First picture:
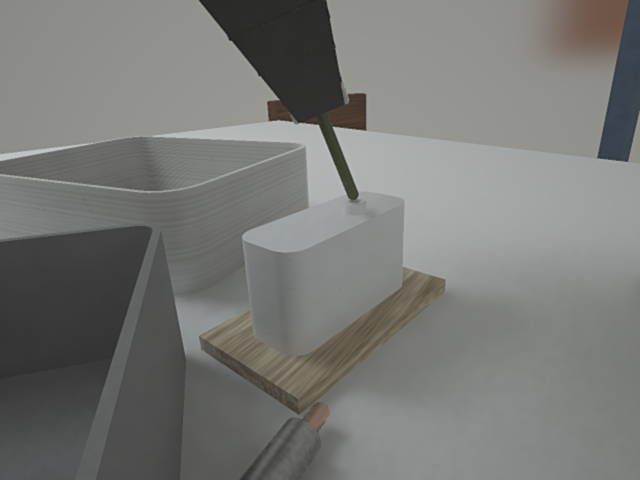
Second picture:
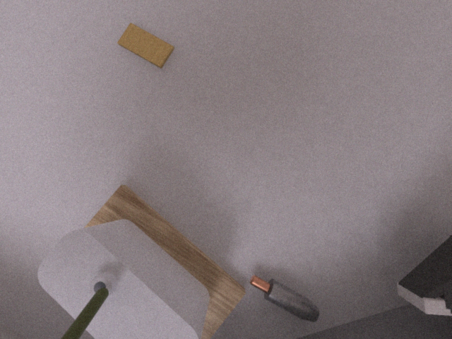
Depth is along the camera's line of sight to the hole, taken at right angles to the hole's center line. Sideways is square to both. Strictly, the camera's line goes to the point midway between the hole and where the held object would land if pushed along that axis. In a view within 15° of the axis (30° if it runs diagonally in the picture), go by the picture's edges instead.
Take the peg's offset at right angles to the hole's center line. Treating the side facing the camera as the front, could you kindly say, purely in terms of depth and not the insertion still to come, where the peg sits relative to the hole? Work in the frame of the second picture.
In front of it
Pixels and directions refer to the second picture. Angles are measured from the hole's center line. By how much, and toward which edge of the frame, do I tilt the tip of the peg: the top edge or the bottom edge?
16° toward the bottom edge
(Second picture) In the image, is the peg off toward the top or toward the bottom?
Bottom
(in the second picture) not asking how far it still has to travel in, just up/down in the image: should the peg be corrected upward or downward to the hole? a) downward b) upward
b
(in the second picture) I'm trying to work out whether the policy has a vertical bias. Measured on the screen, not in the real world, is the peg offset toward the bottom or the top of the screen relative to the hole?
Bottom
